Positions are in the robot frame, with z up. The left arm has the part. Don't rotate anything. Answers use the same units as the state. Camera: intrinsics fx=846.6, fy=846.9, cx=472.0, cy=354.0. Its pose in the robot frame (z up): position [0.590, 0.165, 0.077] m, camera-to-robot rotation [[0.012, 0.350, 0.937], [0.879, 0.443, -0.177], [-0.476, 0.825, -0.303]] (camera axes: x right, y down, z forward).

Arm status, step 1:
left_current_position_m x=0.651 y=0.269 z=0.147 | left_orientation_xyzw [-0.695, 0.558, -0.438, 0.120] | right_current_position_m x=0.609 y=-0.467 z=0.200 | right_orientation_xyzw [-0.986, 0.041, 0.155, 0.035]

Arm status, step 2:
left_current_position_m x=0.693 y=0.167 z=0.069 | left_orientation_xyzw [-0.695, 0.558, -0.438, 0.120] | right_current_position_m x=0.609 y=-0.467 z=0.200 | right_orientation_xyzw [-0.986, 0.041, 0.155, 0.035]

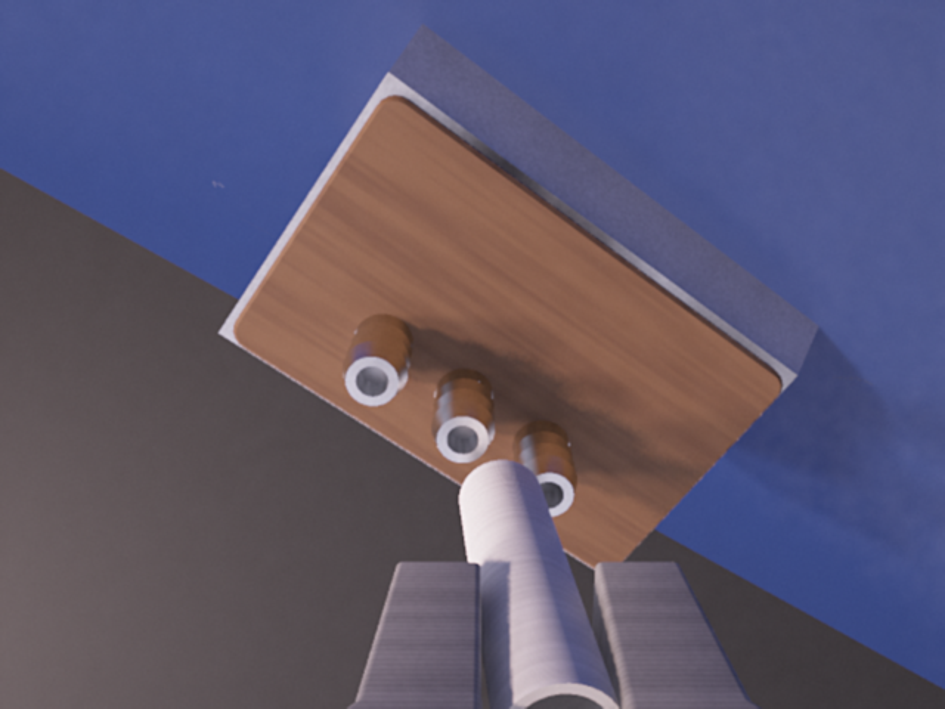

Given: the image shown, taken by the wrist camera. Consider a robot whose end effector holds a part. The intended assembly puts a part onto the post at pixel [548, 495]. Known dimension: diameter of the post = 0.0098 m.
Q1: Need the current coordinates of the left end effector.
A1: x=0.693 y=0.167 z=0.069

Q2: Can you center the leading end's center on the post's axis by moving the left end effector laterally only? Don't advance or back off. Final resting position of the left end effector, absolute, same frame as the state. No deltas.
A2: x=0.694 y=0.174 z=0.066

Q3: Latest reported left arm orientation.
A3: [-0.695, 0.558, -0.438, 0.120]

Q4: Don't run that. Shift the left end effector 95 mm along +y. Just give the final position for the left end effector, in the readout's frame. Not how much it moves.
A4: x=0.693 y=0.262 z=0.069
